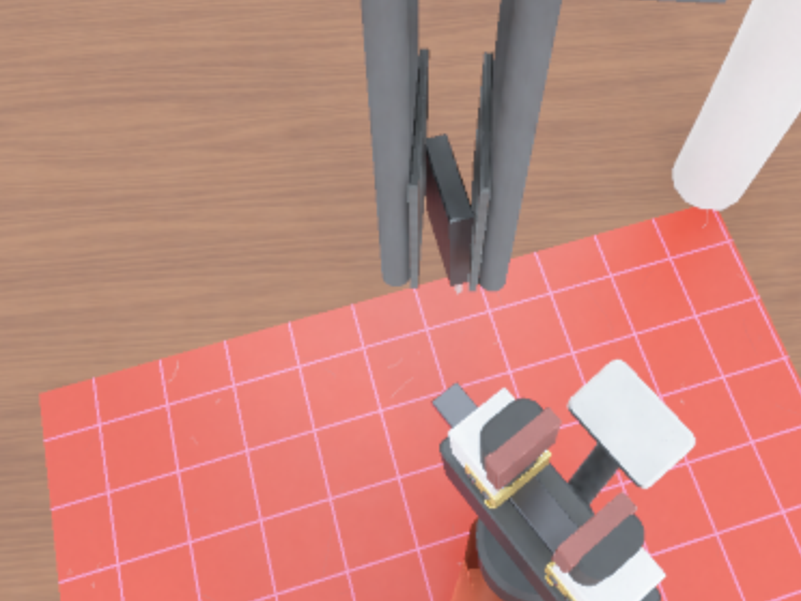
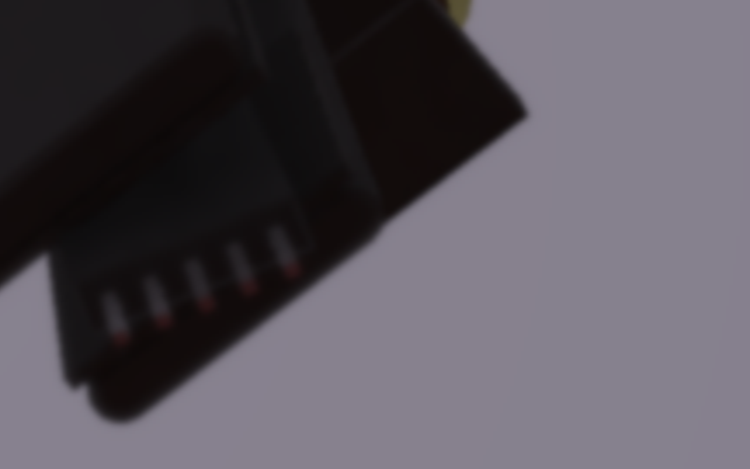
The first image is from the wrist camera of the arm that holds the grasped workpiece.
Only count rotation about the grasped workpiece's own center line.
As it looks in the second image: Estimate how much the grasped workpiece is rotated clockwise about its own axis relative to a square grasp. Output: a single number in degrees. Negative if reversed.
19
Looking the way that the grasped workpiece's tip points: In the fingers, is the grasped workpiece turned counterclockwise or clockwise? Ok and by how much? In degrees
Counterclockwise, 19 degrees
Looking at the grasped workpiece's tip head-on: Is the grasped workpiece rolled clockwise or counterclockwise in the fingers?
Clockwise
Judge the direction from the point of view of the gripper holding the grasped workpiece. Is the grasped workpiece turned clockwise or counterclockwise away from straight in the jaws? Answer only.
Counterclockwise
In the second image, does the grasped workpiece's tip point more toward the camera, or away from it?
Toward
